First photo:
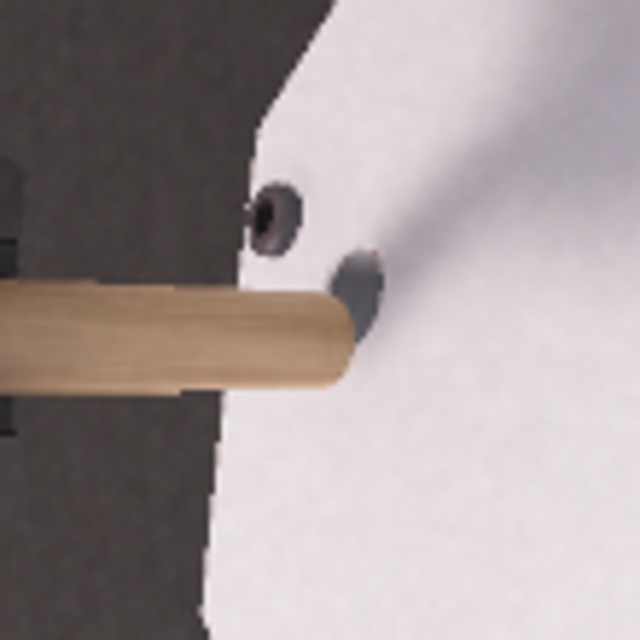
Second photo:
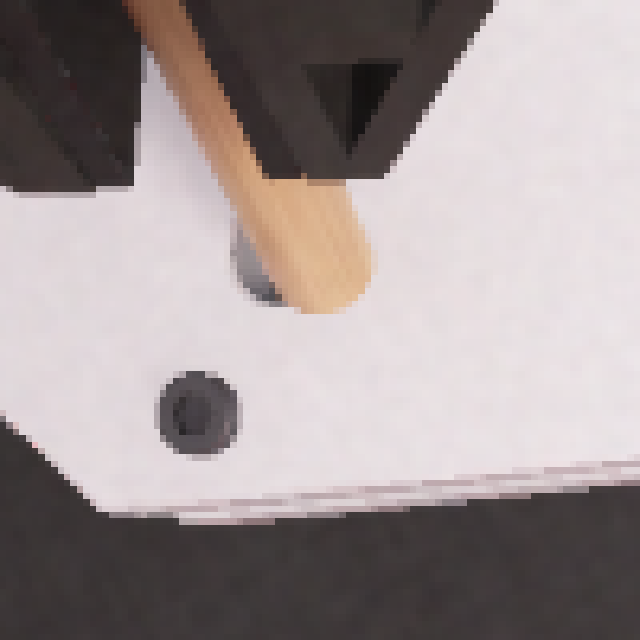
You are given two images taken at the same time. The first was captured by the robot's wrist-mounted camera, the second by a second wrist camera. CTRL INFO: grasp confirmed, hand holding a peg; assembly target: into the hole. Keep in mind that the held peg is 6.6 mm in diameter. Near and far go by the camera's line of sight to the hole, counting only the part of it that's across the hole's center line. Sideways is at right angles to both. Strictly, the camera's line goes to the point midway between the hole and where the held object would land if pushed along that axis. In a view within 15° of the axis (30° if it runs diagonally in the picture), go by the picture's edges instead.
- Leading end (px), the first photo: (319,340)
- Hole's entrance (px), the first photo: (350,295)
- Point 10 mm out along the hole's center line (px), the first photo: (227,268)
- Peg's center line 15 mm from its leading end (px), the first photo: (159,338)
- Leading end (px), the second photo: (322,265)
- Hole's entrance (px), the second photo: (279,249)
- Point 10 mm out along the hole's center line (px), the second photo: (219,223)
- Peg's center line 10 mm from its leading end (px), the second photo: (290,199)
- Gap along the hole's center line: 1.1 mm
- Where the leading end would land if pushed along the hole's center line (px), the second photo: (328,268)
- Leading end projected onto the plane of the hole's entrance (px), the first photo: (332,343)
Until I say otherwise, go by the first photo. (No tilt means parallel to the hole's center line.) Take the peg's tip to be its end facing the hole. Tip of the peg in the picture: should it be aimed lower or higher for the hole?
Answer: lower
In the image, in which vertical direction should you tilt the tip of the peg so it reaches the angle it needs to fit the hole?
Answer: Down
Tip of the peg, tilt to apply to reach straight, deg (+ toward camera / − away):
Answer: 15.0°
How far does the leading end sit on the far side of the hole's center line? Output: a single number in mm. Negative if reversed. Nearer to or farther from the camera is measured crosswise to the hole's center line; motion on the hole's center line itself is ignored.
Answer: 1.0
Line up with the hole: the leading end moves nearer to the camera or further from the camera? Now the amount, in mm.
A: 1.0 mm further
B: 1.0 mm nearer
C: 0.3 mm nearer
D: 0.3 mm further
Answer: B
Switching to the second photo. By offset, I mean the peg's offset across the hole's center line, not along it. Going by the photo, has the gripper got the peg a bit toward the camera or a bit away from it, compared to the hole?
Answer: A bit toward the camera, 3.6 mm.
